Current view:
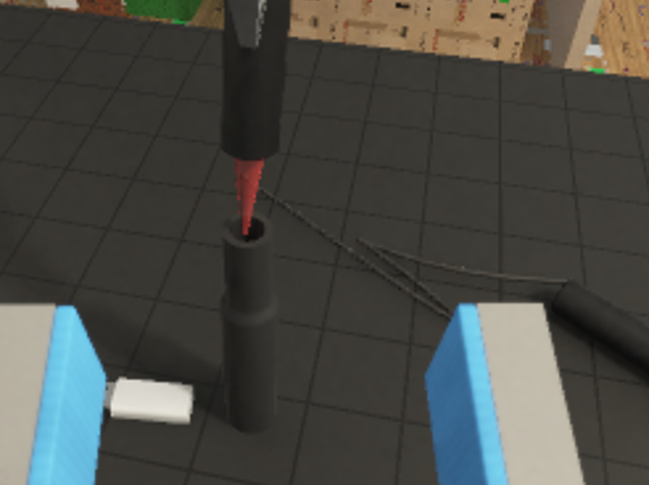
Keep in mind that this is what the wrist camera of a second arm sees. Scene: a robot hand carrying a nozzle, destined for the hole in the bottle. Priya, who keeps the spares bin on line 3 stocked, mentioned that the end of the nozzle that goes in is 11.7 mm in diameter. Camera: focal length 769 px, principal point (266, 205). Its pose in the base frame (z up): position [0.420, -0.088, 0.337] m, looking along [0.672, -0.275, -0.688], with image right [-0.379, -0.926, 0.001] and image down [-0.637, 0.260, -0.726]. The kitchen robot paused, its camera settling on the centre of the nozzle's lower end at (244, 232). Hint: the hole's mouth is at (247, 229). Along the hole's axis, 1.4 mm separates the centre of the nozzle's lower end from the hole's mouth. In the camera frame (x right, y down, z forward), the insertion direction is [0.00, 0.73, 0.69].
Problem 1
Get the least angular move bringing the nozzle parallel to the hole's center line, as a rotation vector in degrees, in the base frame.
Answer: [-7, -6, 0]
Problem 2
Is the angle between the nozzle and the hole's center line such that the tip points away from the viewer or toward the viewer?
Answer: Toward
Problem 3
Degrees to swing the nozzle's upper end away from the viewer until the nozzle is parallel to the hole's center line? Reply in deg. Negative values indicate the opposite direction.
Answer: -8
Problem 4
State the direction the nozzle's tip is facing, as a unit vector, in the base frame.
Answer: [-0.11, 0.12, -0.99]
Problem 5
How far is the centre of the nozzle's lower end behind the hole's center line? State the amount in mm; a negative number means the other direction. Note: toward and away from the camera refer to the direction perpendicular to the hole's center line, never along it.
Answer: -3.0
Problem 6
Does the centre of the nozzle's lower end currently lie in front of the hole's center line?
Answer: Yes
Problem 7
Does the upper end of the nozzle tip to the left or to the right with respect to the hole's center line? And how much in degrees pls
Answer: Right, 4 deg
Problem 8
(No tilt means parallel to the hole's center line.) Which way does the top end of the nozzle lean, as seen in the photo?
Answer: Right
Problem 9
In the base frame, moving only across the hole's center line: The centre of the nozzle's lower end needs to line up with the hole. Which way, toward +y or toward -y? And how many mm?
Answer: -y, 2.3 mm
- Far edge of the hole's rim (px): (247, 216)
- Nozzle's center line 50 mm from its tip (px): (251, 115)
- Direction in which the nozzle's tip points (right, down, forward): [-0.07, 0.82, 0.57]
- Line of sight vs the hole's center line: 45 deg
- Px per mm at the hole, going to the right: 2.6
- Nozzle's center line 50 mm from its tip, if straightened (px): (241, 126)
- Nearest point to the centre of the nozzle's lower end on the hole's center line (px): (247, 226)
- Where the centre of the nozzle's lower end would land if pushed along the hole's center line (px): (244, 234)
